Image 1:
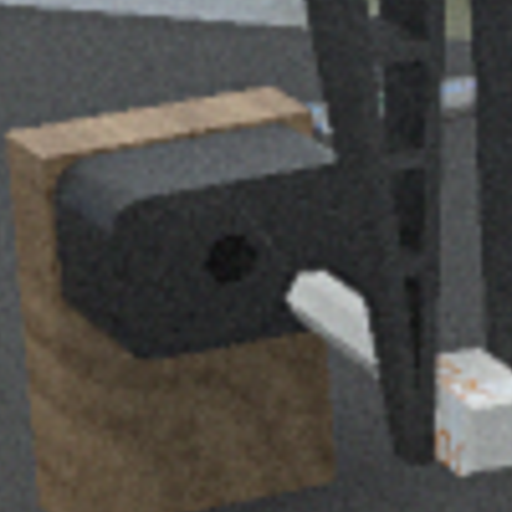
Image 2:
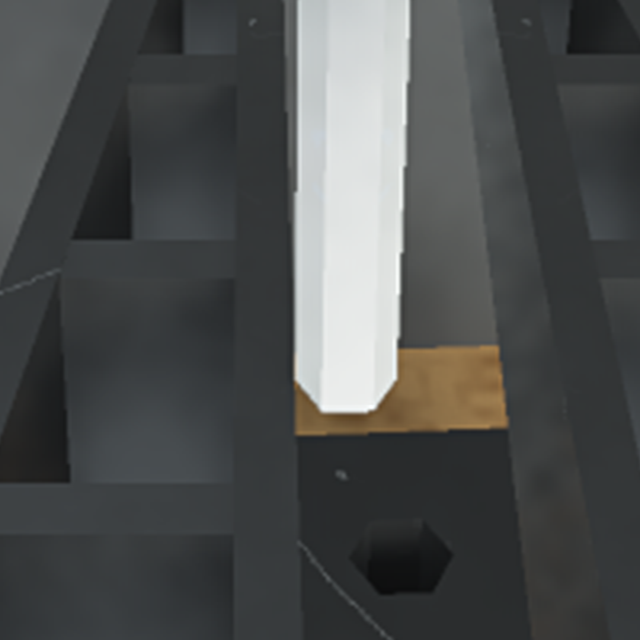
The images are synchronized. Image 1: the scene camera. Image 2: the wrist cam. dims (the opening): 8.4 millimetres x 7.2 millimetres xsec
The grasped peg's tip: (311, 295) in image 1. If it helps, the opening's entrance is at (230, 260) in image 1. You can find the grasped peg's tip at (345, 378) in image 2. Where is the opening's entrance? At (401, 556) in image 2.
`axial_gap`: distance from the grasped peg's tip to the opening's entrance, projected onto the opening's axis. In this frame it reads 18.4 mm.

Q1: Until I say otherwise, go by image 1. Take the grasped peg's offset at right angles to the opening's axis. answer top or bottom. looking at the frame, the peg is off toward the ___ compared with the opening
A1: bottom
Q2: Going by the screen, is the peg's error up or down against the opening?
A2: The error is down on the screen.
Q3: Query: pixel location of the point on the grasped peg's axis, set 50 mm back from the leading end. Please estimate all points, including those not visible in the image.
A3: (461, 405)
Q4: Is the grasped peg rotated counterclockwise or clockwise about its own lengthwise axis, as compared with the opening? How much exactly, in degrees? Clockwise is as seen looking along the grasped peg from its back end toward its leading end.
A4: Clockwise, 3°
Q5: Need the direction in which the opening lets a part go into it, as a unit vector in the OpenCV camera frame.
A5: [-0.46, -0.26, 0.85]
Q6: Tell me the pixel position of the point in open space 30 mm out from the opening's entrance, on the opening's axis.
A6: (312, 315)
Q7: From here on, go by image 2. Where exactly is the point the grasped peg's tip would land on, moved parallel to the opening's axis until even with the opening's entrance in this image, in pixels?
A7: (340, 546)
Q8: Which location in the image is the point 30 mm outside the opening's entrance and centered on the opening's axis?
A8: (415, 270)
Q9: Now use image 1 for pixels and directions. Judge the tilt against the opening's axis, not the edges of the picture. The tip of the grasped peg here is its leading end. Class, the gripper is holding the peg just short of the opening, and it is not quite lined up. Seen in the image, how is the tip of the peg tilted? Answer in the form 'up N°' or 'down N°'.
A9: up 2°
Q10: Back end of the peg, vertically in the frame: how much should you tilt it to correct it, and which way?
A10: 2°, up
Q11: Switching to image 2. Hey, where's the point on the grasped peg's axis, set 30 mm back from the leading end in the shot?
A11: (353, 51)
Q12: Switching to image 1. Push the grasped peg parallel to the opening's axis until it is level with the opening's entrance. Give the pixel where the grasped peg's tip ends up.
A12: (261, 262)
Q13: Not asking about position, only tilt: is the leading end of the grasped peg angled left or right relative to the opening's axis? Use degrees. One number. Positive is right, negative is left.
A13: 0
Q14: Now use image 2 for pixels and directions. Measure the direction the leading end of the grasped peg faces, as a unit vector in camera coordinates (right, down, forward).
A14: [0.00, 0.88, 0.48]
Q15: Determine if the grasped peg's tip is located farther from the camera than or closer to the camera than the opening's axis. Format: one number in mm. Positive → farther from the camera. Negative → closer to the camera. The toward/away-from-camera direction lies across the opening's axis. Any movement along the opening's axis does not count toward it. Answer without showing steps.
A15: 0.5
